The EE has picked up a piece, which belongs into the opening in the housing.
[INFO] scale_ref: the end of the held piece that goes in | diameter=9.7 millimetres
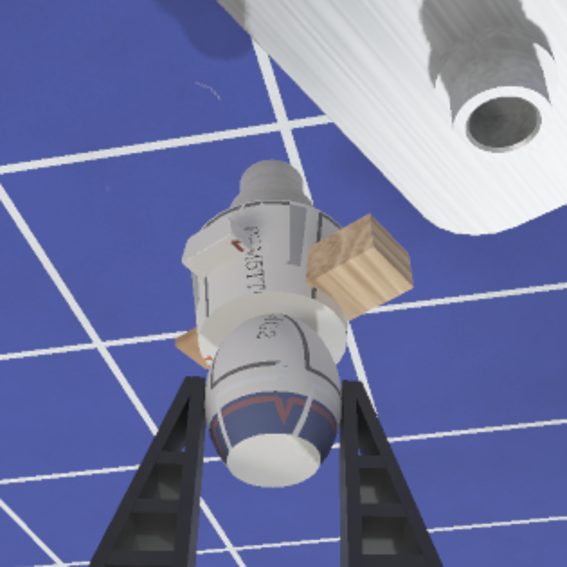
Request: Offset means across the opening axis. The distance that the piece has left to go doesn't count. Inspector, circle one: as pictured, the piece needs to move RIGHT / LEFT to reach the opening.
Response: Right
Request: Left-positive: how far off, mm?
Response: 35.1 mm
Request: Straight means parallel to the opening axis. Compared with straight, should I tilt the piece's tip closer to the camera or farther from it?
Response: Closer to the camera.
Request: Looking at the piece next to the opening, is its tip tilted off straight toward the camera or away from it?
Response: Its tip is tilted off away from the camera.
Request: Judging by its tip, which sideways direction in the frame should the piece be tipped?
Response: Right
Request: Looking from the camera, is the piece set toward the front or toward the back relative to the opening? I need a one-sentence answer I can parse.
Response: It is set toward the back.
